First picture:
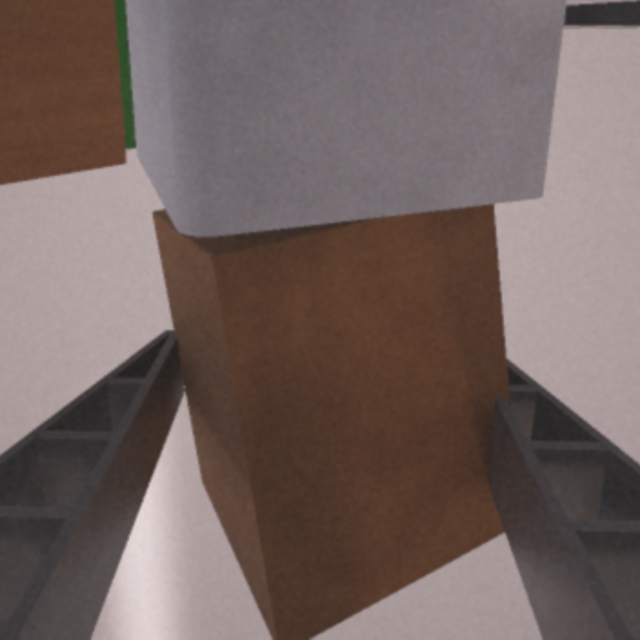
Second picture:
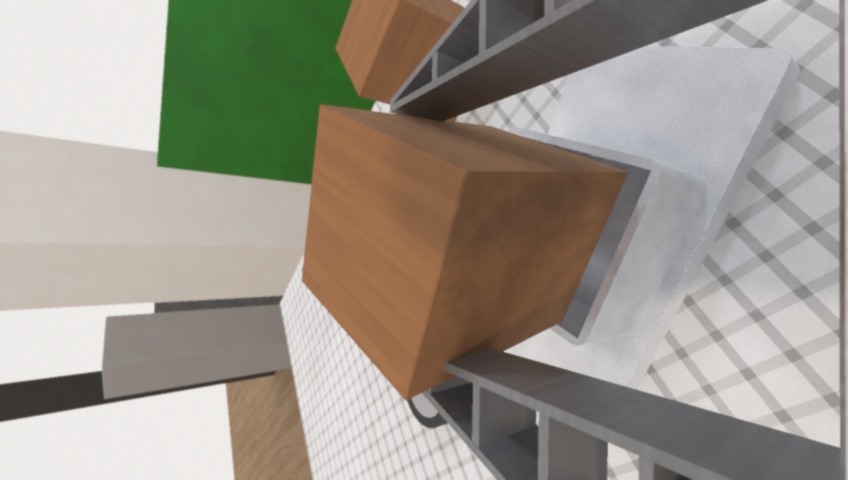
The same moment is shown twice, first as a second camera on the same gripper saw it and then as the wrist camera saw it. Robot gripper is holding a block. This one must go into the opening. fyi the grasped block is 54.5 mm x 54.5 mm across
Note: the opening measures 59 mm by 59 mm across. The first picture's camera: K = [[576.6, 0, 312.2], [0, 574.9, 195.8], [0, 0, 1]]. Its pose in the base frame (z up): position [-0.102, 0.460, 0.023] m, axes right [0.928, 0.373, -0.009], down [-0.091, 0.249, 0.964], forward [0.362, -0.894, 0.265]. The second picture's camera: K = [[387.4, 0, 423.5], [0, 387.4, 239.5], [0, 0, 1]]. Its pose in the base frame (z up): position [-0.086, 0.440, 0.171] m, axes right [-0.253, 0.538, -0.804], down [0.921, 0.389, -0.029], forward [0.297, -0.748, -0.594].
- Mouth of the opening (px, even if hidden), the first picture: (314, 171)
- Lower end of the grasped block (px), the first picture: (302, 201)
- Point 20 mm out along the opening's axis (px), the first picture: (313, 262)
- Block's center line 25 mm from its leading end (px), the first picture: (318, 312)
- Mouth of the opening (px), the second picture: (541, 226)
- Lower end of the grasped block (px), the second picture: (525, 219)
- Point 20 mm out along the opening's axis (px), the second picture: (504, 223)
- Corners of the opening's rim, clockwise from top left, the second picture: (510, 133), (651, 170), (577, 338), (469, 263)
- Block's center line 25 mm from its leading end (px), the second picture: (482, 225)
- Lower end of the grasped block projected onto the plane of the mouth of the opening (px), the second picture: (537, 220)
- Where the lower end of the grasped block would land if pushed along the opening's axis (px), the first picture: (302, 169)
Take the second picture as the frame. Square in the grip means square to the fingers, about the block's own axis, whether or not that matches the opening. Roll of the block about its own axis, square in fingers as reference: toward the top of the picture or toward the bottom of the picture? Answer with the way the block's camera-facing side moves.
Down
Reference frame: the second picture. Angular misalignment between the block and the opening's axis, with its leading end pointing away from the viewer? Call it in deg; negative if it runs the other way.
6
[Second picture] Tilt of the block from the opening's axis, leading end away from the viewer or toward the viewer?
Away
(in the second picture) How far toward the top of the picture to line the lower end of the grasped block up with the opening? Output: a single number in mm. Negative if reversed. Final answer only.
-2.3
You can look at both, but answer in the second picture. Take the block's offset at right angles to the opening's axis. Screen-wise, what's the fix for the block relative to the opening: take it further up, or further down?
Take it further down on the screen.
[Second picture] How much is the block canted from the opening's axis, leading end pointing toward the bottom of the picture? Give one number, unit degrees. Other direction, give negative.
-8
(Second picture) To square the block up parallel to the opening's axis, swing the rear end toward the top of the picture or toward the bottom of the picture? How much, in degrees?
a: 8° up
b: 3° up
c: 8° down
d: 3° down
a
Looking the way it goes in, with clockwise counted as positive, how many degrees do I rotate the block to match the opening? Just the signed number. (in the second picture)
-3
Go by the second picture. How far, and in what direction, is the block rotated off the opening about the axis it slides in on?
3 degrees clockwise
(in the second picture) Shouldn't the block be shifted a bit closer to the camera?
Yes
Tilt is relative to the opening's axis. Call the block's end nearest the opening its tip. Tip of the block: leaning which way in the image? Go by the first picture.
Left
